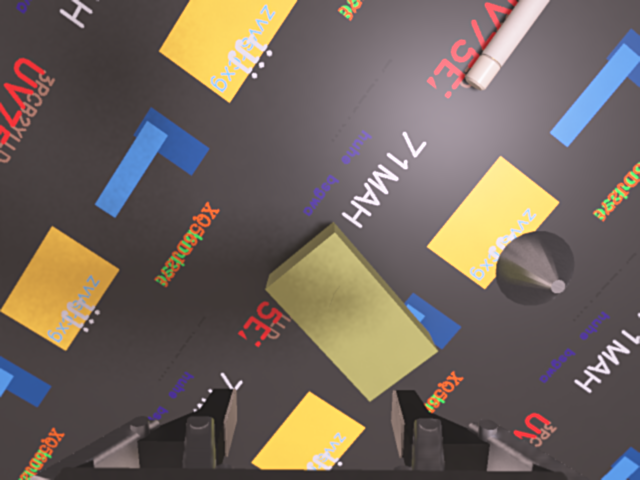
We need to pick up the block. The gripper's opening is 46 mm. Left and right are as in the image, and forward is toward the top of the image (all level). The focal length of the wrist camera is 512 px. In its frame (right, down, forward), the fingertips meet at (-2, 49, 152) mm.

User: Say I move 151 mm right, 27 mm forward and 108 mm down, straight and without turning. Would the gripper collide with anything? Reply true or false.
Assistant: false
